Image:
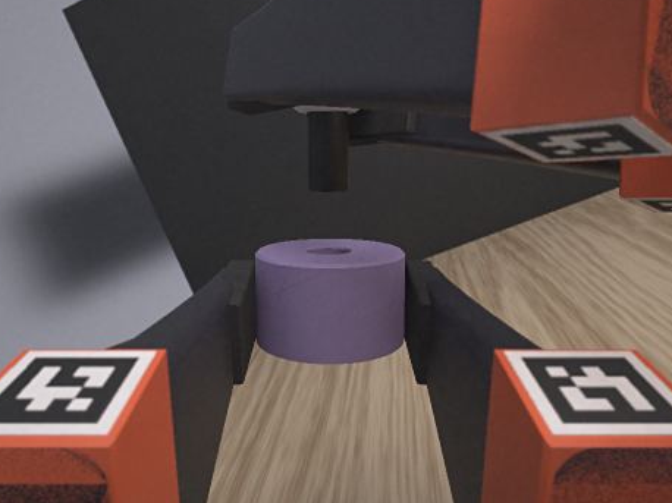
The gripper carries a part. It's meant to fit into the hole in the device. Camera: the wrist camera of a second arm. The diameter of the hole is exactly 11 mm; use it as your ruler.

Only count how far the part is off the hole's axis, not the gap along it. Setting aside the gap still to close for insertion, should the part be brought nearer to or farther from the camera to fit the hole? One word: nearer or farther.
farther
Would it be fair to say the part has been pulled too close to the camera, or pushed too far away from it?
pulled
